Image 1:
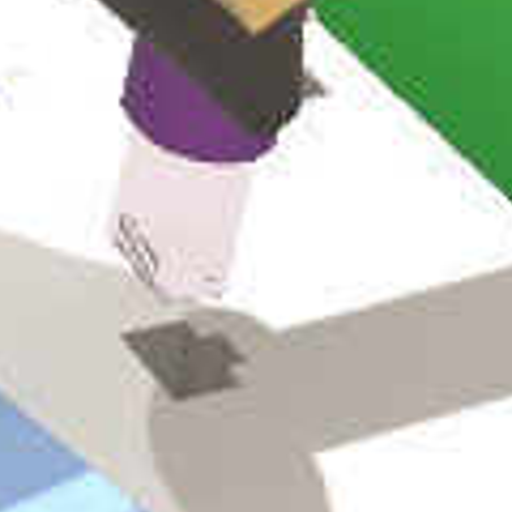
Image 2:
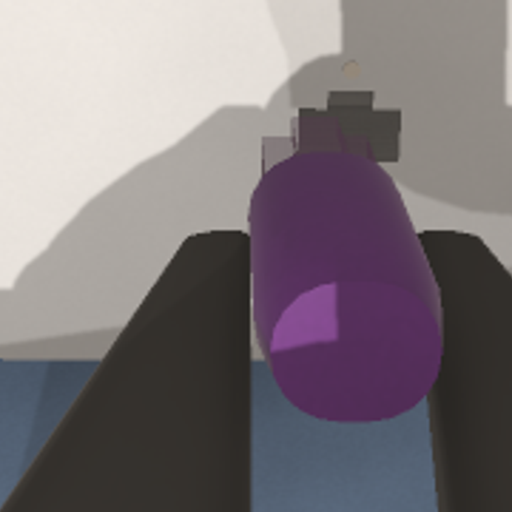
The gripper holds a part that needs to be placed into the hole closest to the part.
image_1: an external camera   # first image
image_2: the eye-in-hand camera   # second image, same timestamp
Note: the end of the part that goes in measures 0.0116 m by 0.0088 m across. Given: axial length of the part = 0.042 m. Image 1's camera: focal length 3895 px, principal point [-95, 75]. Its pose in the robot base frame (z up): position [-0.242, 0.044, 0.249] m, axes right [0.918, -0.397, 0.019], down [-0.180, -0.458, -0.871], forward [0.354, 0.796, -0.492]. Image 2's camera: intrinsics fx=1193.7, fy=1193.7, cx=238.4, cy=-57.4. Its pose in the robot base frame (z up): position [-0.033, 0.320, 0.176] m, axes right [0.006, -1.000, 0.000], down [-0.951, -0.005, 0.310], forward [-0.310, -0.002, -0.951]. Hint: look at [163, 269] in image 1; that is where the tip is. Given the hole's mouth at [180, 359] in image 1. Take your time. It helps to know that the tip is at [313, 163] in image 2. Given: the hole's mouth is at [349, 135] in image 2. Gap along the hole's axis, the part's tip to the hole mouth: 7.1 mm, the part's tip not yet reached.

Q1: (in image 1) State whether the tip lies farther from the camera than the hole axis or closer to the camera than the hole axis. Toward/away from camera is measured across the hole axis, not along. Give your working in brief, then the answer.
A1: Image 1: tip at [163, 269], hole at [180, 359]
Image 2: tip at [313, 163], hole at [349, 135]
Let g be the gap along the axis, d the offset away from image 1's camera, and s the offset to the right in image 1
s ≈ -2.0 mm
In image 1 it looks 8.2 mm out along the axis: 0.83 g + 0.55 d = 8.2
In image 2 it looks 2.4 mm out along the axis: 0.46 g - 0.57 d - 0.67 s = 2.4
Solving: g = 7.2 mm, d = 4.0 mm
=> Farther
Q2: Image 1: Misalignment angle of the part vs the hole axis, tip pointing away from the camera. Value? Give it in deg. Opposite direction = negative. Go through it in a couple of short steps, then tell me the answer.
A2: Tip at [163, 269]
10 mm back along its center line: [185, 174]
If it were straight, that would be at [169, 175]
The difference has a component of 3.7 px farther from the camera
At about 5.65 px/mm, that's 3.7 / 5.65 = 0.7 mm
Its back end leans asin(0.7 / 10) = 4° that way, so its tip points closer to the camera
=> -4
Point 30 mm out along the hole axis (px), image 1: [198, 74]
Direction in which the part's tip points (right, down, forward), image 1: [-0.17, 0.88, 0.44]
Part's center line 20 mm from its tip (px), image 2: [329, 235]
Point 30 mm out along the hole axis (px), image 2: [377, 286]
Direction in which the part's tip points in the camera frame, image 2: [-0.01, -0.15, 0.99]
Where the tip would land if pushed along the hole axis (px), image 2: [310, 134]
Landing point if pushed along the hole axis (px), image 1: [159, 334]
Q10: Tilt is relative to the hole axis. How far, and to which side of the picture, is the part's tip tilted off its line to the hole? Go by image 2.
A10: 2° to the left
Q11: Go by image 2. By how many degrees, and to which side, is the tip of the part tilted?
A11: 2° to the left
